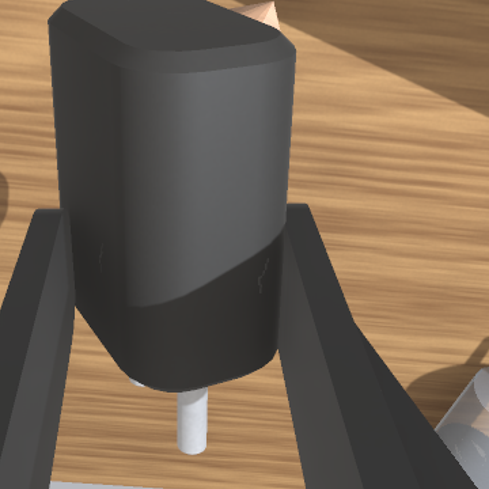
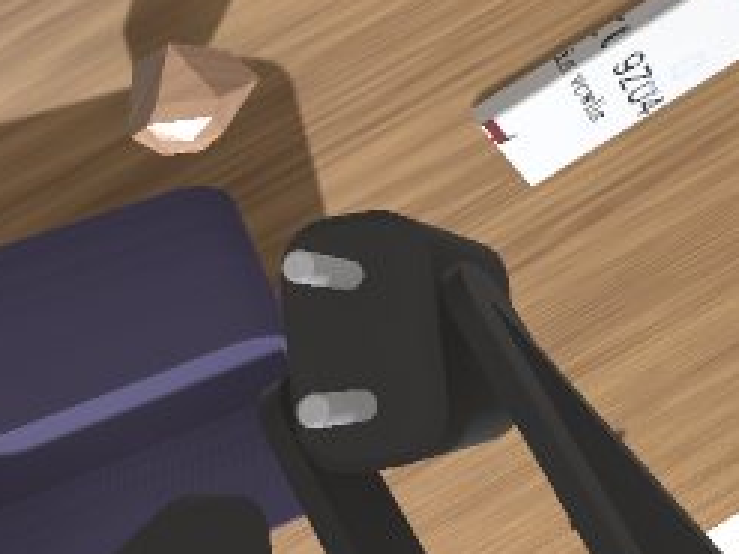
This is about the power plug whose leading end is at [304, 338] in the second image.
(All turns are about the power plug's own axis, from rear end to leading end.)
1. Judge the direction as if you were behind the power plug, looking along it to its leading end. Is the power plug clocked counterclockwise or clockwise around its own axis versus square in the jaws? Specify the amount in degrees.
24 degrees counterclockwise
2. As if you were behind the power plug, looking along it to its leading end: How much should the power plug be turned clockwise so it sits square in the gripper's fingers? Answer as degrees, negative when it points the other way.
24
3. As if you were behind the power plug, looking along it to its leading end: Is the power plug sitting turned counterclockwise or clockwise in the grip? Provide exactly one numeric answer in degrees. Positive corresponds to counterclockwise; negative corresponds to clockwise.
24
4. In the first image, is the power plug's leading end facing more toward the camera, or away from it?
Away
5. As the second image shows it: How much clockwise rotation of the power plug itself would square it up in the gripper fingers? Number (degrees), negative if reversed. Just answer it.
-24
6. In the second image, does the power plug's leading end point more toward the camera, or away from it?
Toward
